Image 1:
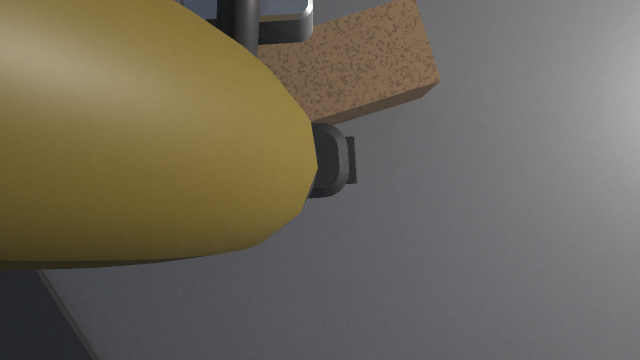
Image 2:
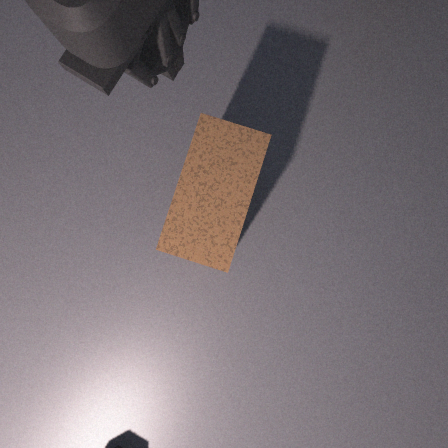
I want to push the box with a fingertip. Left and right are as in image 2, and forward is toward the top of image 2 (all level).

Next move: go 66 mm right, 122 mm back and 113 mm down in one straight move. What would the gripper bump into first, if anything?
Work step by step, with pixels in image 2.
Path of the gripper's tip: (170, 67) to (253, 248)
Height above the table: 108 mm to -5 mm
After 48 mm, a finger hits the box at (207, 140).
Answer: The box
